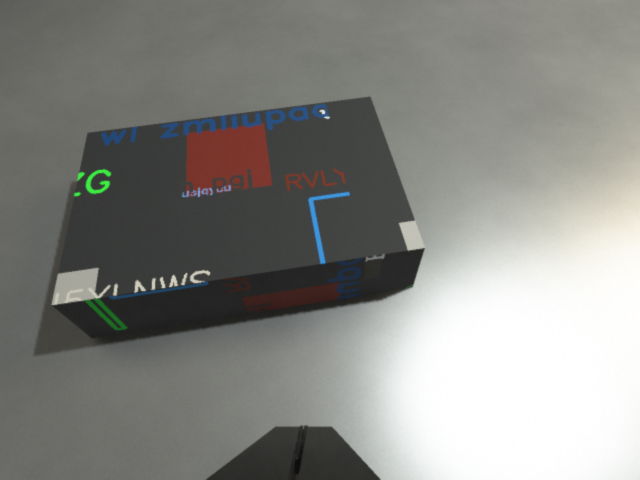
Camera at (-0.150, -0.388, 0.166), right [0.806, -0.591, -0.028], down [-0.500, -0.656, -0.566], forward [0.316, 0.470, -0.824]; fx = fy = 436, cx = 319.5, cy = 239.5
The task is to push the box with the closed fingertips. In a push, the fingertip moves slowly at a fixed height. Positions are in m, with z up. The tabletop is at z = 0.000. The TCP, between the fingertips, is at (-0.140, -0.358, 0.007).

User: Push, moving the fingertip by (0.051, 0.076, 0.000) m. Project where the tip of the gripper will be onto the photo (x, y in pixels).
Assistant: (299, 217)

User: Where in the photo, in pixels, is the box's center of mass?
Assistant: (243, 206)

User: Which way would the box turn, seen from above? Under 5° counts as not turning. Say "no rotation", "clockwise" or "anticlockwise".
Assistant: anticlockwise
